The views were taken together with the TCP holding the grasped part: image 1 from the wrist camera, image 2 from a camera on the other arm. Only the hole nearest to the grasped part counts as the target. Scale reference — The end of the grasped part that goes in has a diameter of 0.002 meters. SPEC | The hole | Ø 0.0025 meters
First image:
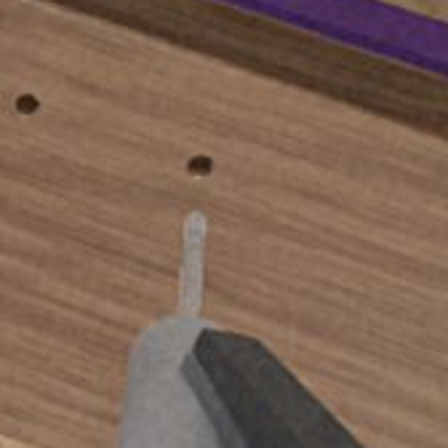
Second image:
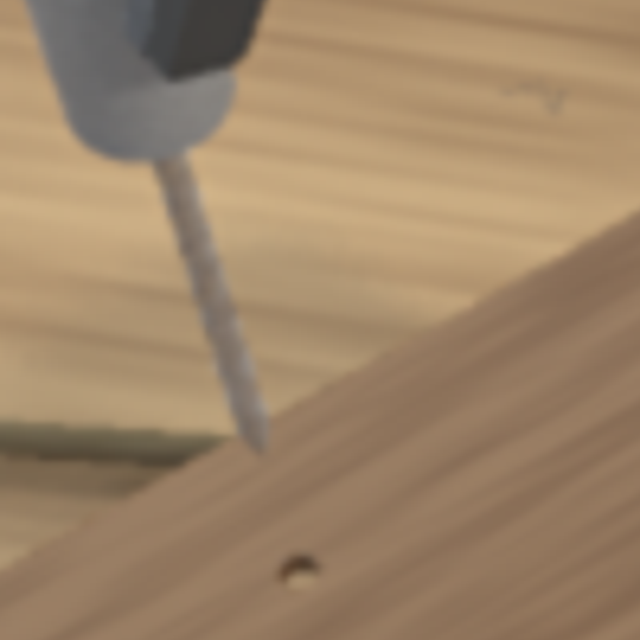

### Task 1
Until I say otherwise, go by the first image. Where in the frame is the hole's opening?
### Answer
(200, 166)
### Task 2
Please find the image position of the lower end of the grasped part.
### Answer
(196, 211)
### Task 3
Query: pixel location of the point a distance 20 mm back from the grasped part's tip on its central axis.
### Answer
(189, 289)
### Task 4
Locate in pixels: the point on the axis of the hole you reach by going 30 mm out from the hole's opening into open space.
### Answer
(190, 275)
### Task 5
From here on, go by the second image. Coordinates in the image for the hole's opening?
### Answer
(298, 571)
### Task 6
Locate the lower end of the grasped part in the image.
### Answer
(262, 455)
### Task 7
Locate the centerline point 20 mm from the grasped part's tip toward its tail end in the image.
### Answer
(201, 261)
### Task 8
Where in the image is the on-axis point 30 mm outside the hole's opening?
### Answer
(212, 295)
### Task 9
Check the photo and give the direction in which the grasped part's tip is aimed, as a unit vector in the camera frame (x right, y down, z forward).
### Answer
[0.05, 0.53, 0.84]
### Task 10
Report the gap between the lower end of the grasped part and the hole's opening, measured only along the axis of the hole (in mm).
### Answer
13.3
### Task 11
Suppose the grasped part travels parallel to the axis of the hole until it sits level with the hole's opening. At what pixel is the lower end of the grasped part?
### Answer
(298, 571)
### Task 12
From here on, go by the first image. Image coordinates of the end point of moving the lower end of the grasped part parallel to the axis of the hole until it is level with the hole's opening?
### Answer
(200, 166)
